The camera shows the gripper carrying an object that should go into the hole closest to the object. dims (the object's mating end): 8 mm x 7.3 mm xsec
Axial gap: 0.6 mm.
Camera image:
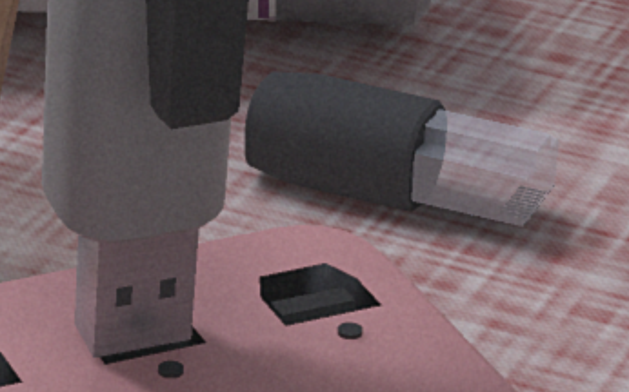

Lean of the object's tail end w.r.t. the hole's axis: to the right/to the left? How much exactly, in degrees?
right, 2 degrees
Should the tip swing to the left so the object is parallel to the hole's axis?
no
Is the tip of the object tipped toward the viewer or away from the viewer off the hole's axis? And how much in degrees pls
away, 7 degrees
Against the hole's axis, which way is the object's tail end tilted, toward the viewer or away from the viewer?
toward
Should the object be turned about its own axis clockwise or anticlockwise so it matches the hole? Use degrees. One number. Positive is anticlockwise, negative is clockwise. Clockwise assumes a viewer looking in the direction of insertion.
2
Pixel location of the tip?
[126, 322]
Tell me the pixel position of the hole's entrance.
[136, 329]
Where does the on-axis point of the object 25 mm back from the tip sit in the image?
[141, 52]
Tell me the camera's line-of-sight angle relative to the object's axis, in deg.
52 degrees
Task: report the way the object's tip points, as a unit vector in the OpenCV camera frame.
[-0.08, 0.76, 0.64]
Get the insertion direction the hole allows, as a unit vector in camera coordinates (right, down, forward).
[-0.04, 0.84, 0.55]
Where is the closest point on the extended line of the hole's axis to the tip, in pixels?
[136, 323]
